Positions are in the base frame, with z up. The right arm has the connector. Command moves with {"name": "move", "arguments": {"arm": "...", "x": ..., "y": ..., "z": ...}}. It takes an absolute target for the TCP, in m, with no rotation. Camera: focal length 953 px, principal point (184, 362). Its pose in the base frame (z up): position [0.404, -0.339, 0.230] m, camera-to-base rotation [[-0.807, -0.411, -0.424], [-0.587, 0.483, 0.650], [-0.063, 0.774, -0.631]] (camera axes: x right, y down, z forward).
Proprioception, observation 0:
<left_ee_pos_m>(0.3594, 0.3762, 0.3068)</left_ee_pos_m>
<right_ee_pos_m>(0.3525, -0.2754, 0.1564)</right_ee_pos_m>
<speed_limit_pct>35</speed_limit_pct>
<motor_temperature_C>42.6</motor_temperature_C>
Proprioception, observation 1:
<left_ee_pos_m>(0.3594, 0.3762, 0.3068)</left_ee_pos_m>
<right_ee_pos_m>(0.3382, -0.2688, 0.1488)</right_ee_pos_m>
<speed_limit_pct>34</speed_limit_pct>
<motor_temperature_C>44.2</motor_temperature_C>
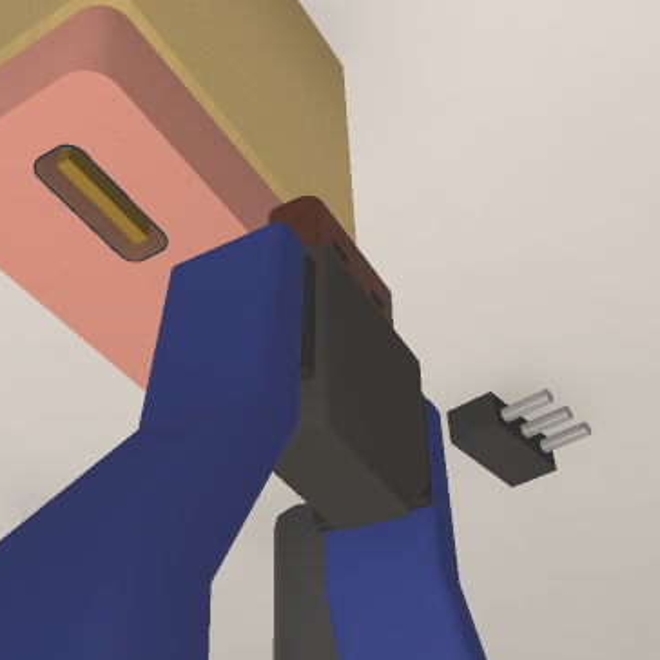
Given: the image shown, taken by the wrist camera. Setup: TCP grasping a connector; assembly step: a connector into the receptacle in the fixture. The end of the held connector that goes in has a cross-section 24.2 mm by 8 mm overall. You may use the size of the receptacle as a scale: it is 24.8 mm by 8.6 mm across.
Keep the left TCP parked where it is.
{"name": "move", "arguments": {"arm": "left", "x": 0.3594, "y": 0.3762, "z": 0.3068}}
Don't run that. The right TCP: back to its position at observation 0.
{"name": "move", "arguments": {"arm": "right", "x": 0.3525, "y": -0.2754, "z": 0.1564}}
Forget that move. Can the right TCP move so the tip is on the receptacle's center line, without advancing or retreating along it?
{"name": "move", "arguments": {"arm": "right", "x": 0.3621, "y": -0.2434, "z": 0.1488}}
